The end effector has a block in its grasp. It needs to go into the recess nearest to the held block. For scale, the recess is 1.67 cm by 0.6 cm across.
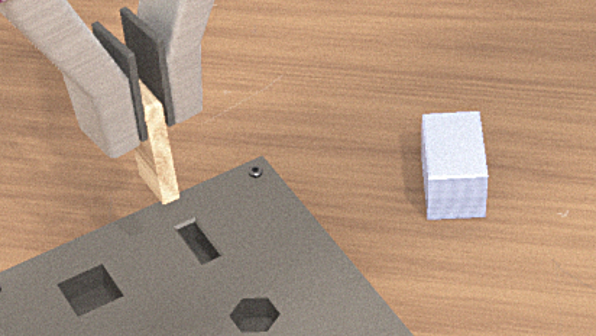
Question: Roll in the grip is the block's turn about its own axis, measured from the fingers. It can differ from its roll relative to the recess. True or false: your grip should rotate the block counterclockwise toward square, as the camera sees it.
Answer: True
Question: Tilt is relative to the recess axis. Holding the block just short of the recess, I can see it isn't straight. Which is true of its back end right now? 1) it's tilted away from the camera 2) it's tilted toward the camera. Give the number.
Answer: 1
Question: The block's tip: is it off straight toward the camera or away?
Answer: Toward, by 5°.
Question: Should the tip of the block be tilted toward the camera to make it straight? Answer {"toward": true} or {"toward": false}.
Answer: {"toward": false}
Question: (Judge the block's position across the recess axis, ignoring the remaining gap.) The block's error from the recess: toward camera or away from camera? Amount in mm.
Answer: Toward camera, 6 mm.
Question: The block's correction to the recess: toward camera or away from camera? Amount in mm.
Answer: Away from camera, 6 mm.
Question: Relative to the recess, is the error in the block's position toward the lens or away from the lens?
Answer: Toward the lens
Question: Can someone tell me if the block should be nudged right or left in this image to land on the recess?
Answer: It should be nudged right.
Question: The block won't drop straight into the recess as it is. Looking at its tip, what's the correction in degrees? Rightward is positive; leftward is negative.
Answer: -2°
